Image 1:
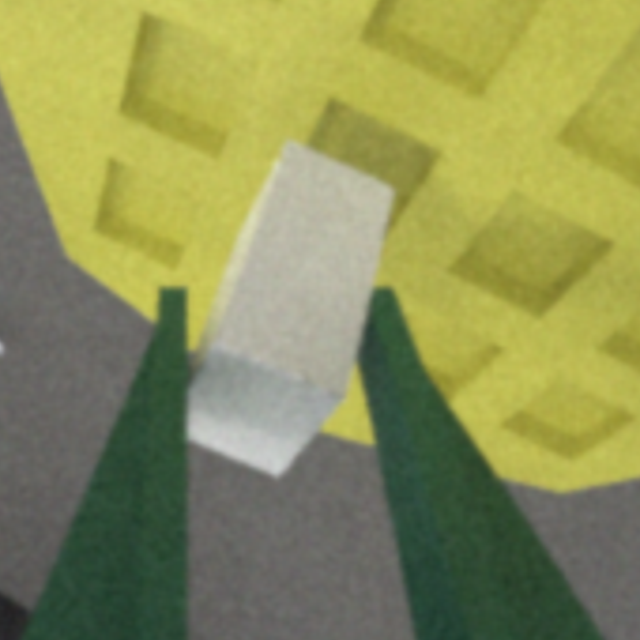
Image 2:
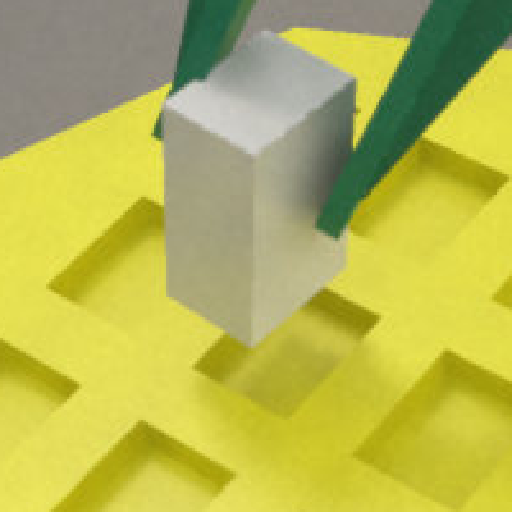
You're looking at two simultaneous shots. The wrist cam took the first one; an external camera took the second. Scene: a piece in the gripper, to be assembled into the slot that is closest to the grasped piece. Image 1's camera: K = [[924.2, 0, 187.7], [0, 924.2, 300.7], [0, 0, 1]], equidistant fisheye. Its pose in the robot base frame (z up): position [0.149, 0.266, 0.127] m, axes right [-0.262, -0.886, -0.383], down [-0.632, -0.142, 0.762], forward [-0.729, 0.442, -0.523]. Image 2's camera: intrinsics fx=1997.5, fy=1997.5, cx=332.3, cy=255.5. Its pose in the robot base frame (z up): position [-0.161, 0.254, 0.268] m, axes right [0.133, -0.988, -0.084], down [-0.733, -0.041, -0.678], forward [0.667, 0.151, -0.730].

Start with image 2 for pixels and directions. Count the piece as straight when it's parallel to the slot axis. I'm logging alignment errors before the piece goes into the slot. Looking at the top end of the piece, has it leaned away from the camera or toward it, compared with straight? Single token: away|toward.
away
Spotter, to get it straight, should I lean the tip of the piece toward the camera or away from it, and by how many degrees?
Away from the camera, 2.1°
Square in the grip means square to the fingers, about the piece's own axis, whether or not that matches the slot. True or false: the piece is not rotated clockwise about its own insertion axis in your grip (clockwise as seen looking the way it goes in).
False
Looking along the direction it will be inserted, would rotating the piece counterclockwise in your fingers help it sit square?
Yes
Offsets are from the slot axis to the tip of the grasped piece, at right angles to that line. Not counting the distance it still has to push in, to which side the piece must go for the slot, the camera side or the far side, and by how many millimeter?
To the camera side, 3.0 mm.
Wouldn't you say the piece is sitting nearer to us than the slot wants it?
No
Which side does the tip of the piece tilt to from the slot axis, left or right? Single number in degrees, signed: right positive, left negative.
-7.4
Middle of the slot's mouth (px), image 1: (359, 172)
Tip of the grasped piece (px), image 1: (313, 212)
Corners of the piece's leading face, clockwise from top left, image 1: (288, 138), (394, 187), (334, 277), (239, 235)
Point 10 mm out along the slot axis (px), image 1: (342, 215)
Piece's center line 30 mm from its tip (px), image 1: (267, 357)
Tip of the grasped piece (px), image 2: (257, 282)
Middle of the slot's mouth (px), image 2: (287, 342)
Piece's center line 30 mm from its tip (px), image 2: (259, 140)
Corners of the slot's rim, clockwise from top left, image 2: (287, 268), (382, 316), (287, 420), (190, 367)
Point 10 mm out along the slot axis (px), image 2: (281, 301)
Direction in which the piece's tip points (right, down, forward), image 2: [-0.04, 0.72, 0.69]
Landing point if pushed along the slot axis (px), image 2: (265, 331)
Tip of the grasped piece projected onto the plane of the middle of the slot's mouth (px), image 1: (334, 161)
